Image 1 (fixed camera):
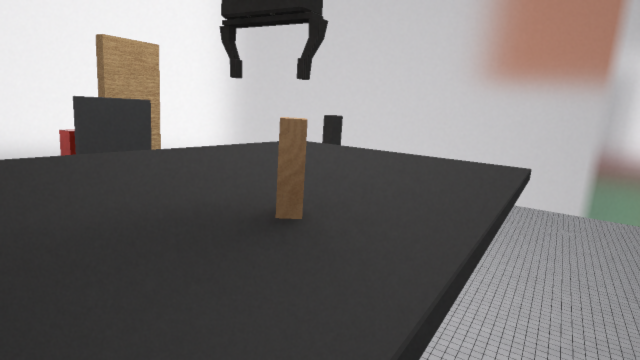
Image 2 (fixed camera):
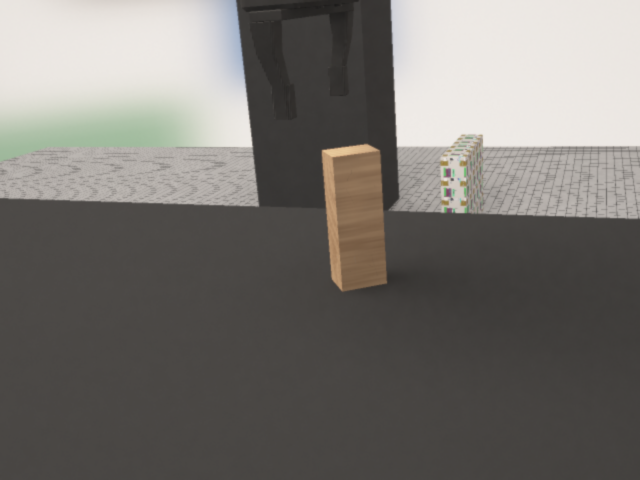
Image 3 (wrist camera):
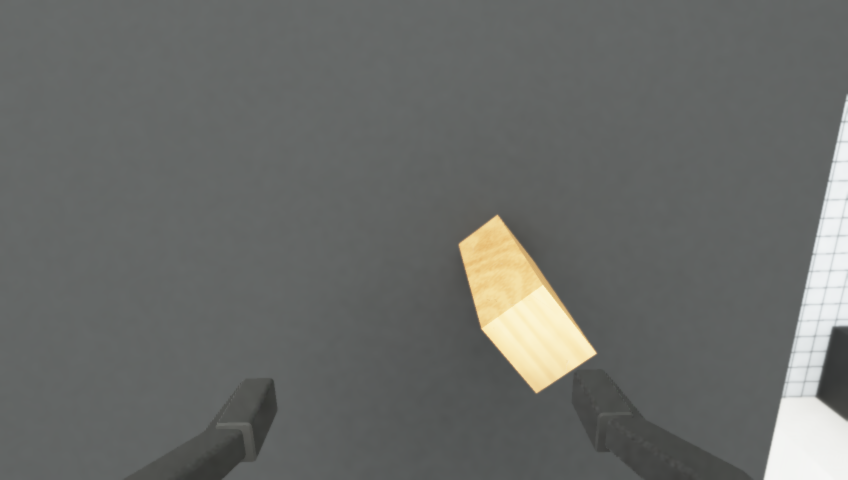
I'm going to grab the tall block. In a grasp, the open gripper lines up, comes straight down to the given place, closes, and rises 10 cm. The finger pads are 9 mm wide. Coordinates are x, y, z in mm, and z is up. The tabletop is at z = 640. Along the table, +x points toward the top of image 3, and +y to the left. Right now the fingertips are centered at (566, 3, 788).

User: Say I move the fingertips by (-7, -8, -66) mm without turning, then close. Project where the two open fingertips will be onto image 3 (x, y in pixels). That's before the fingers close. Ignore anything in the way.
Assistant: (337, 318) and (541, 312)

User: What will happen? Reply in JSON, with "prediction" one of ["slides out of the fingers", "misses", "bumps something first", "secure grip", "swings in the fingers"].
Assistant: {"prediction": "bumps something first"}
